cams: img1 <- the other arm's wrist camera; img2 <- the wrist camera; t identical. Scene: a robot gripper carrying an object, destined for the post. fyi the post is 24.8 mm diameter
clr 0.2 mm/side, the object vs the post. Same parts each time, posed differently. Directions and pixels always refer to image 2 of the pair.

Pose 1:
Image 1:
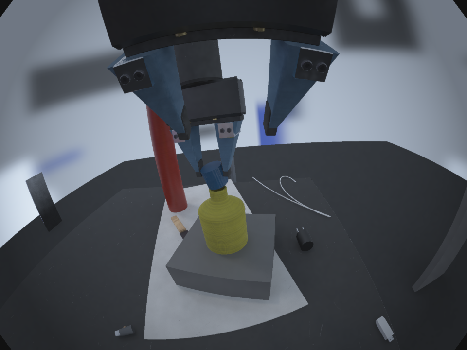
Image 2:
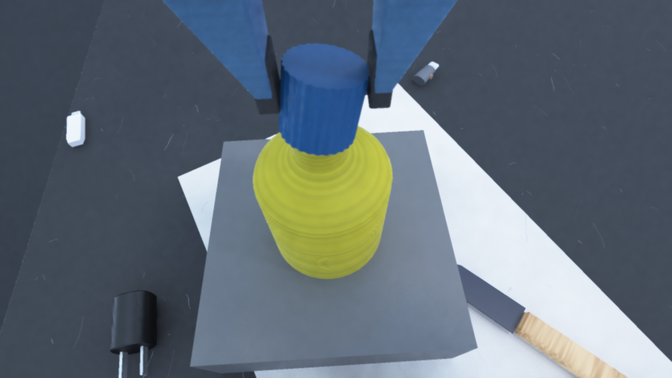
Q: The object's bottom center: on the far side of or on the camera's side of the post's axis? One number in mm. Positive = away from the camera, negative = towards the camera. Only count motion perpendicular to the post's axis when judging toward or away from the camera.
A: -5.5

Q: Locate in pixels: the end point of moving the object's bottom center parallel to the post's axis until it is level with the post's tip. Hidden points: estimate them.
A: (318, 137)

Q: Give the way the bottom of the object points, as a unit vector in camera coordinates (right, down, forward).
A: [-0.15, 0.67, 0.73]

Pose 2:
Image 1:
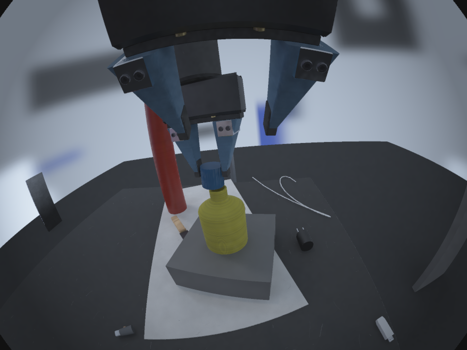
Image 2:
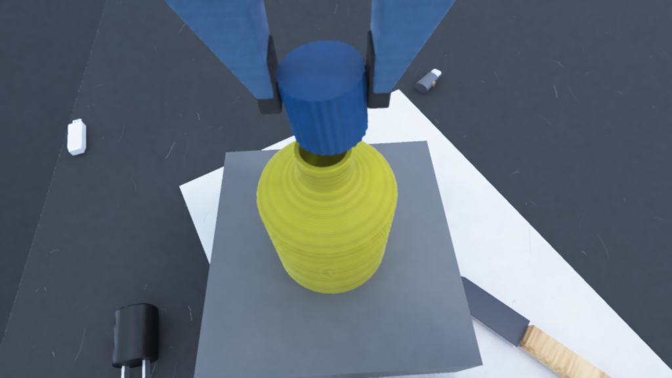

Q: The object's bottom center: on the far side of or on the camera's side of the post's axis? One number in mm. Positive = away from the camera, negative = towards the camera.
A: 4.7

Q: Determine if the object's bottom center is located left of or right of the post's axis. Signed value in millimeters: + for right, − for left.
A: 3.6

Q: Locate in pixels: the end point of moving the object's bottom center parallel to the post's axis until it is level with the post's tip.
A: (331, 137)

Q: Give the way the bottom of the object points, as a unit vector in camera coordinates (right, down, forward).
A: [0.11, 0.52, 0.85]

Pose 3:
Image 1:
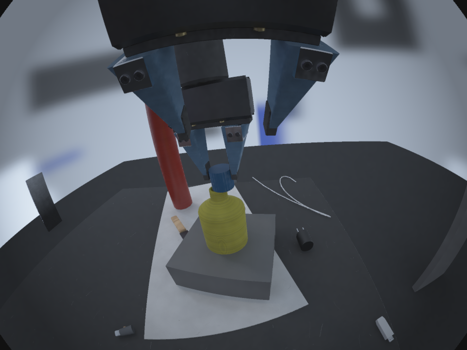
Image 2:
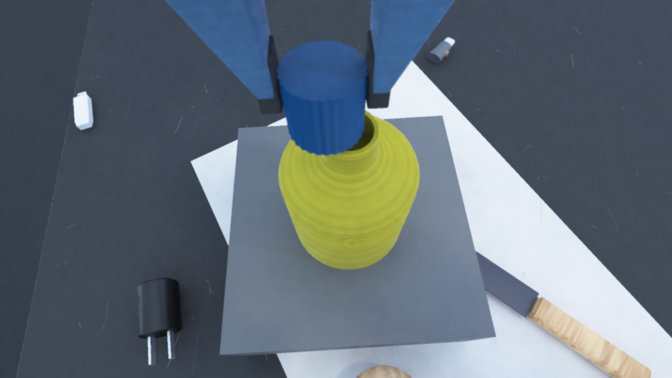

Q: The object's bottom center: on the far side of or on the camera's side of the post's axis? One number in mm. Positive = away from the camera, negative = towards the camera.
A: 0.6

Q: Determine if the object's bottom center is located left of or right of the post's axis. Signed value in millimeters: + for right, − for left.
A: -9.1

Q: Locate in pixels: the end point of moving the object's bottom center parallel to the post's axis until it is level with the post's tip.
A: (326, 129)

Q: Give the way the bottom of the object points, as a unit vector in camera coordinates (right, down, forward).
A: [0.03, 0.52, 0.85]

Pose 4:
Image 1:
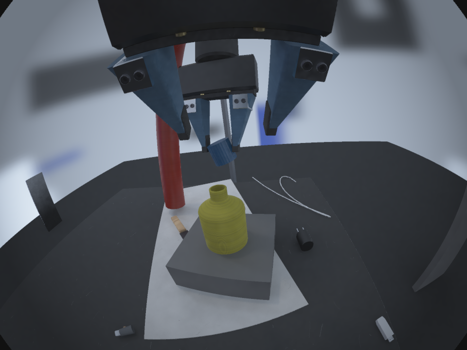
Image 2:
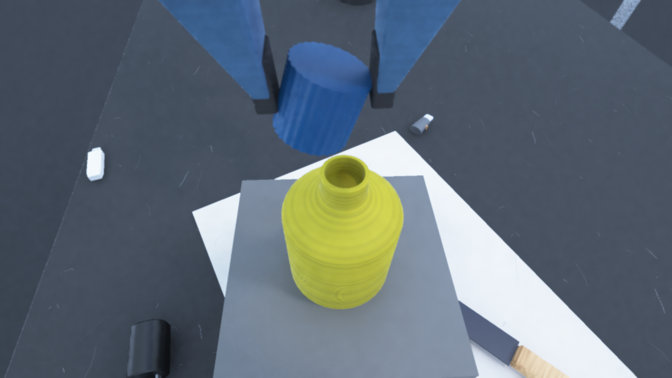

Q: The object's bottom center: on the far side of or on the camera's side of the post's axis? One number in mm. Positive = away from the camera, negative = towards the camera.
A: -8.9

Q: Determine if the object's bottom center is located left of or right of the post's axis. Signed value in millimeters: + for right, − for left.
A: -15.0

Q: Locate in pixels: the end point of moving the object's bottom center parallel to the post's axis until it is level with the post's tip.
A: (313, 186)

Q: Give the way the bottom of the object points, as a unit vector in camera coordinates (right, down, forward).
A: [-0.31, 0.64, 0.70]

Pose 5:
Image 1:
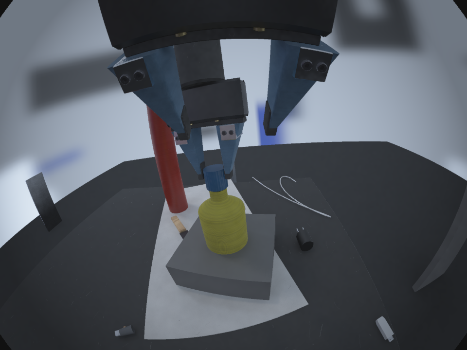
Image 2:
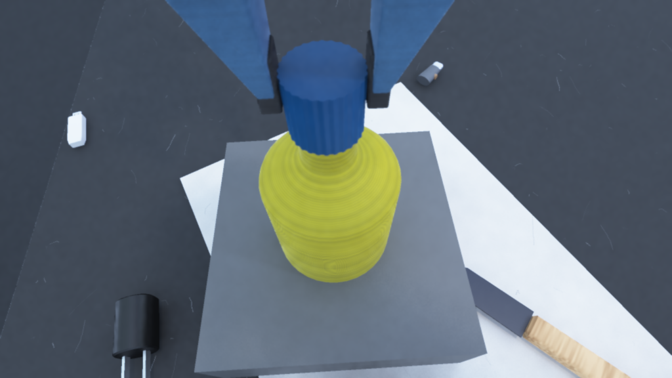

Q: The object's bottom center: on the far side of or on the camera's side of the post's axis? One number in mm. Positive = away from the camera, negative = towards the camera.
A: 0.0

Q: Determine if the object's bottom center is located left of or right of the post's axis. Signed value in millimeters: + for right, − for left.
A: 0.0

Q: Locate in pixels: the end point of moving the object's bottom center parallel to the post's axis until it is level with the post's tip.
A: (326, 128)

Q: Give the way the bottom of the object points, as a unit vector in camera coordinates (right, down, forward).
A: [0.03, 0.52, 0.85]

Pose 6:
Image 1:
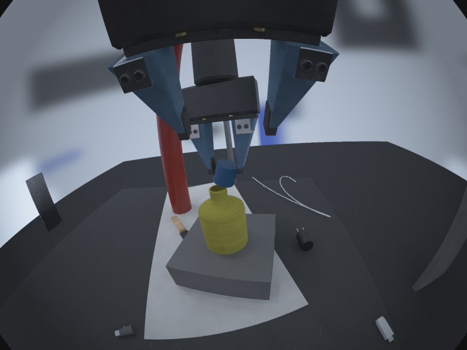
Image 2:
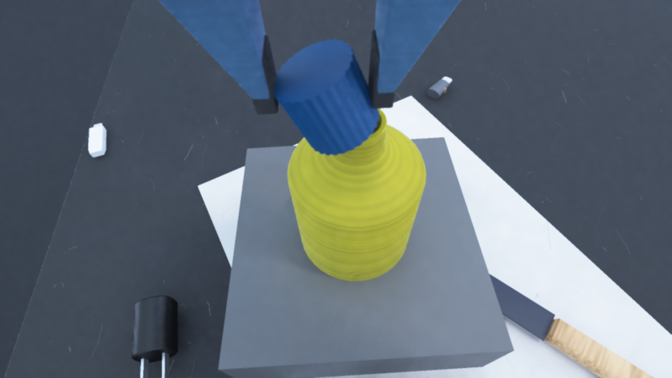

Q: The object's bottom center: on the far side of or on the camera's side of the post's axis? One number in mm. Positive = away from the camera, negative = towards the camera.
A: -8.9

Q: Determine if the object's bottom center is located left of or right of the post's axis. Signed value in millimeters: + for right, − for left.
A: -6.1

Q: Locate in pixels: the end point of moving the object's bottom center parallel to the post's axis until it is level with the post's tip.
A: (342, 135)

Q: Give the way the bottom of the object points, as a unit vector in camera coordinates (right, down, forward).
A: [0.40, 0.53, 0.75]
